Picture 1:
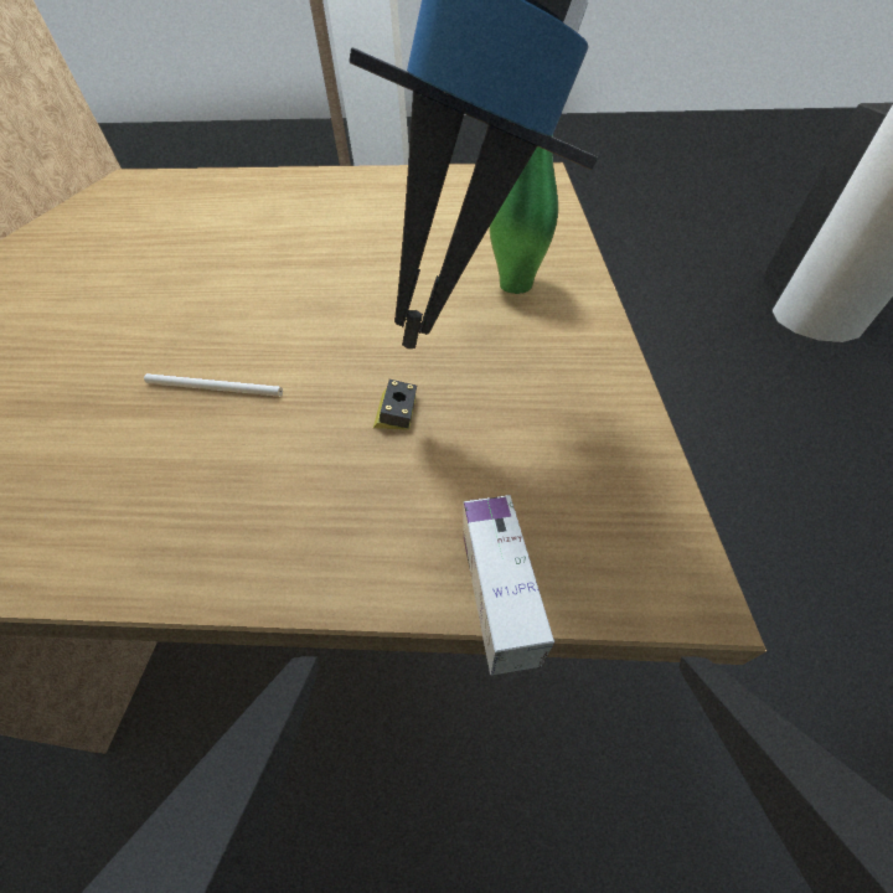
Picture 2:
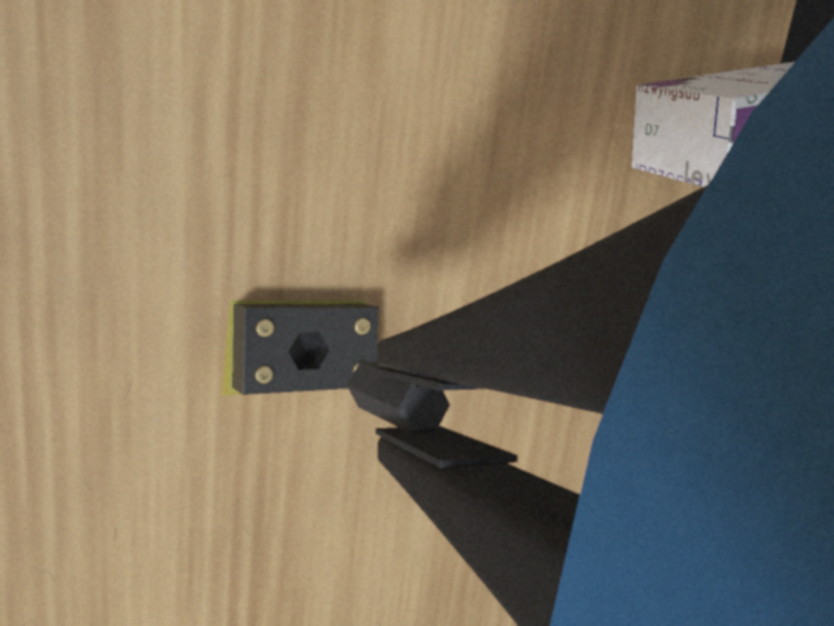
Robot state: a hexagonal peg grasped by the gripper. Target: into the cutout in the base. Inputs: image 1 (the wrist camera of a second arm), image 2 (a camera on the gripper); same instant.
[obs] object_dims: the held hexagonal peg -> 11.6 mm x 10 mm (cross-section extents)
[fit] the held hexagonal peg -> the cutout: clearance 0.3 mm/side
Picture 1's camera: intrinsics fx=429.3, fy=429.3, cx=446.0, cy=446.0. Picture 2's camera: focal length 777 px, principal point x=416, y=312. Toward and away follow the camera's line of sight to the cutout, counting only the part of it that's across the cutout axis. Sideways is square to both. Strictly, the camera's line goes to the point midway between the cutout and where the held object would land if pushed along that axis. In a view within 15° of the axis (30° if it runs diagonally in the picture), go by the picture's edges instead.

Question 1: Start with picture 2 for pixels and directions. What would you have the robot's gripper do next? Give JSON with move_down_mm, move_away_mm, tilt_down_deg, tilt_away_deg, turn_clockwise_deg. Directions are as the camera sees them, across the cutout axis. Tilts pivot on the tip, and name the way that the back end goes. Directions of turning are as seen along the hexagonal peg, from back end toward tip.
{"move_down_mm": -1.7, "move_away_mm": 3.3, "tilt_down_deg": 0, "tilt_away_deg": 0, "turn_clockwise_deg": 0}
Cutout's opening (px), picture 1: x=399, y=396
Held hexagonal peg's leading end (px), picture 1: x=409, y=345
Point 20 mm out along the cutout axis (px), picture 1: x=402, y=378
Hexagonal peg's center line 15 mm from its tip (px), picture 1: x=412, y=327
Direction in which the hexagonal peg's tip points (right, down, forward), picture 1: [-0.22, 0.62, 0.75]
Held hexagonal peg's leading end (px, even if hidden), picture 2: x=369, y=383
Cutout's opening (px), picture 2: x=309, y=351
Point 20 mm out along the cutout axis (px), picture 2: x=336, y=362
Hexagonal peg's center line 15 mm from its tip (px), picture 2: x=399, y=396
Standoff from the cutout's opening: 48.3 mm
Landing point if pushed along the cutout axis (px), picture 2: x=296, y=352
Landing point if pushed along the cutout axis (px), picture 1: x=399, y=393
